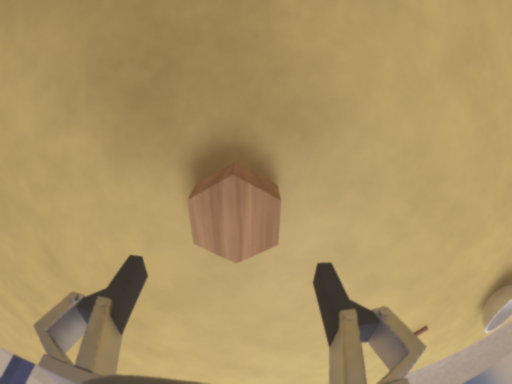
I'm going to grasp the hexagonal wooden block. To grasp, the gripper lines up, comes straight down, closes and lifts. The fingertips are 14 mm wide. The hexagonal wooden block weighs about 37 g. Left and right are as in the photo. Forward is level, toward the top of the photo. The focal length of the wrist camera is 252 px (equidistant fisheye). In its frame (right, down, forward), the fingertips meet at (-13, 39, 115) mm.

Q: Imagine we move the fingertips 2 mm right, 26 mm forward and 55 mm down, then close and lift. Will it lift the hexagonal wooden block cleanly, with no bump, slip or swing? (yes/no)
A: no

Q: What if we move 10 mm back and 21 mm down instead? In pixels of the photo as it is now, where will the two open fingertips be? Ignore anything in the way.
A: (161, 256) and (305, 261)

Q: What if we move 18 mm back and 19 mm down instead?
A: (162, 268) and (304, 273)
